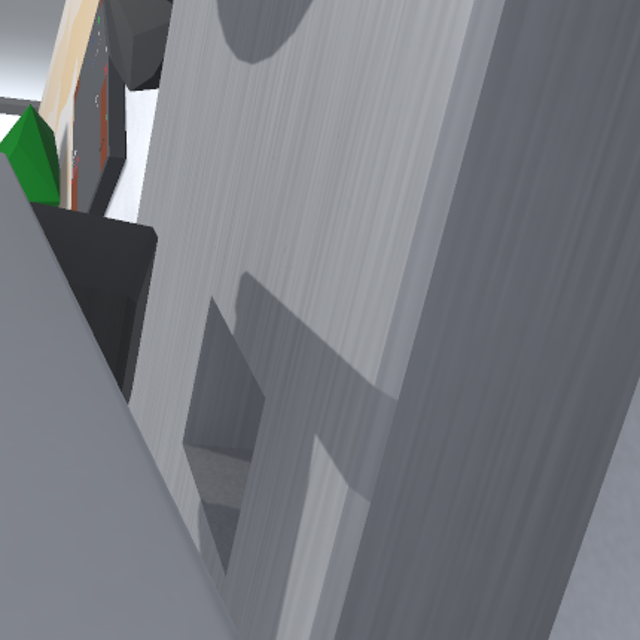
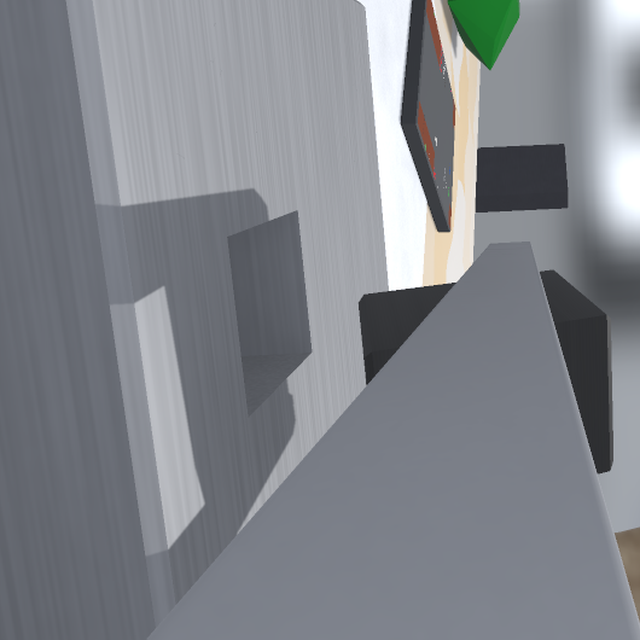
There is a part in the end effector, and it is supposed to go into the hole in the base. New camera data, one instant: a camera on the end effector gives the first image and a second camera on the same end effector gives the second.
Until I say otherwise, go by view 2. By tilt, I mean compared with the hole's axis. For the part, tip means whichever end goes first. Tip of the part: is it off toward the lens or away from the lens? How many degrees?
Toward the lens, 16.0°

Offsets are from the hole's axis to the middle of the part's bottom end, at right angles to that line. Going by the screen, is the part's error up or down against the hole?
The error is down on the screen.

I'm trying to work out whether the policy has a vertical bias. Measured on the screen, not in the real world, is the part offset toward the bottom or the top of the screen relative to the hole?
Bottom

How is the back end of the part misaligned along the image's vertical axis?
Tilted up

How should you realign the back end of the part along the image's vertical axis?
Tilt it down

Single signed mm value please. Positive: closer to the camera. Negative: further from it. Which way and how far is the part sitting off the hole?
1.9
